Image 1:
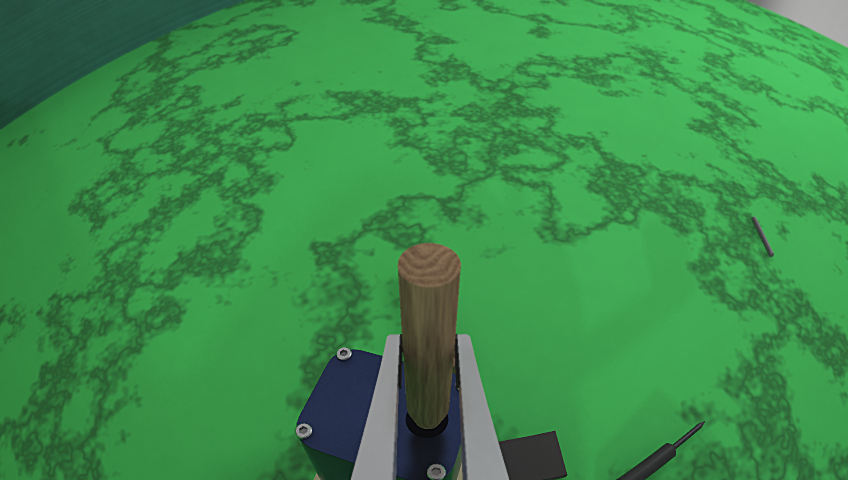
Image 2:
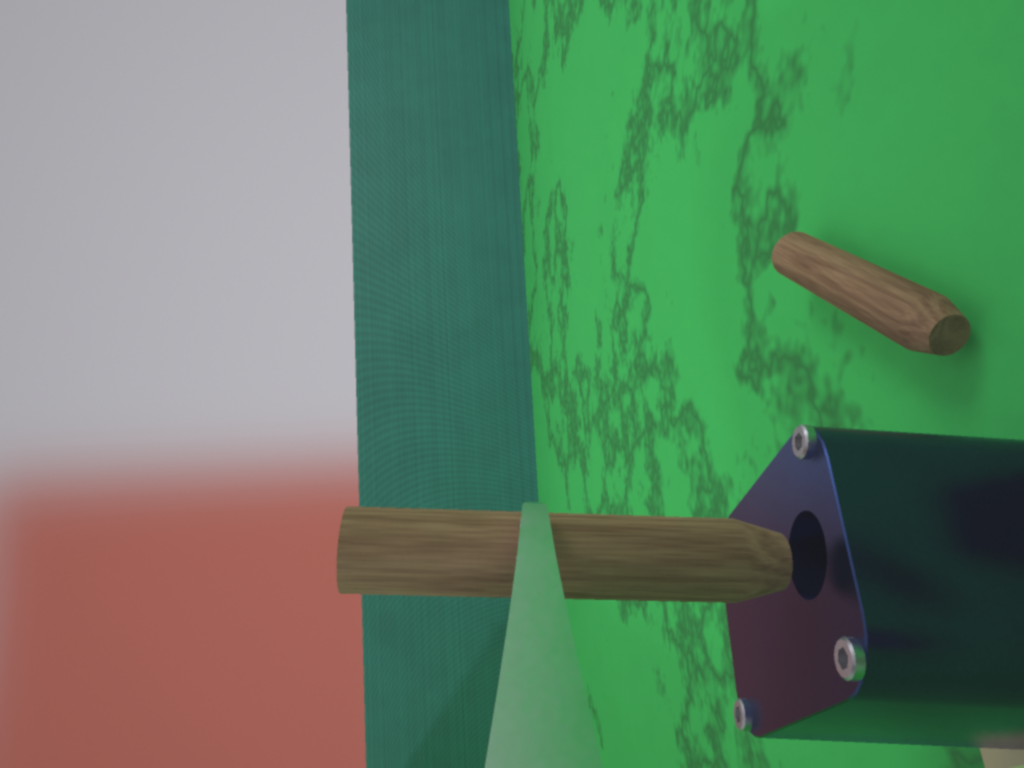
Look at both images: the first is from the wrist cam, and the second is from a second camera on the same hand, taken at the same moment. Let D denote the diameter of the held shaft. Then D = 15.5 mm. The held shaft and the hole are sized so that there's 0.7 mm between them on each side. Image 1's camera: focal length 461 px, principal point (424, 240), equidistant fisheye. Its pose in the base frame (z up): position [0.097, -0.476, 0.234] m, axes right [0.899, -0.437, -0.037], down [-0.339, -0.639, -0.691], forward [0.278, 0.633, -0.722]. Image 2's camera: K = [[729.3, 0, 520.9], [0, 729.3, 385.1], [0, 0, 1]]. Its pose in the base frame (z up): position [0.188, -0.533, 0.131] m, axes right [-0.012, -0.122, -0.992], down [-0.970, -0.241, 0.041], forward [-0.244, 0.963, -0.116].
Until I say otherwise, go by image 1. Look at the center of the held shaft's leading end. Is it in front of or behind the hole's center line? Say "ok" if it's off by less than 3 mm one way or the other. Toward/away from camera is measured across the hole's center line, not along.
ok
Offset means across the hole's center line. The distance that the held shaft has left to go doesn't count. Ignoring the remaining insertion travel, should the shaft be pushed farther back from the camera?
Yes.
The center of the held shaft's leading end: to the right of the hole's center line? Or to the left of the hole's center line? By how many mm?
Right, 0.4 mm
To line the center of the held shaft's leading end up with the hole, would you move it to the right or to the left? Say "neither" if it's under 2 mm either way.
neither
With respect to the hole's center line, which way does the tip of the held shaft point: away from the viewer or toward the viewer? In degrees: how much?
Away, 2 degrees
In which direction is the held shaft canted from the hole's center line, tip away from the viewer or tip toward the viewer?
Away
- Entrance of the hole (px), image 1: (426, 419)
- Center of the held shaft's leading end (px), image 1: (427, 416)
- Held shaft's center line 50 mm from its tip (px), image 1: (428, 340)
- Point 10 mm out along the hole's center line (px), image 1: (427, 406)
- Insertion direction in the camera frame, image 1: [0.00, 0.77, 0.63]
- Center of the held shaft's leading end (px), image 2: (780, 561)
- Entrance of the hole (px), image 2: (806, 554)
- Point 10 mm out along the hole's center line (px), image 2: (755, 551)
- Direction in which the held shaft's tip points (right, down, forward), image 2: [1.00, 0.04, 0.07]
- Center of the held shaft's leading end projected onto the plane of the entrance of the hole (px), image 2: (810, 563)
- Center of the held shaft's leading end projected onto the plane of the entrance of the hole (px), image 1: (427, 424)
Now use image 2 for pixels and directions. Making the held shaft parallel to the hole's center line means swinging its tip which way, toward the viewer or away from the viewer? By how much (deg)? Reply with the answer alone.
Toward, 1 degree
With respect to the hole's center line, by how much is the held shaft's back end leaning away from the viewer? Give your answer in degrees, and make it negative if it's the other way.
-1
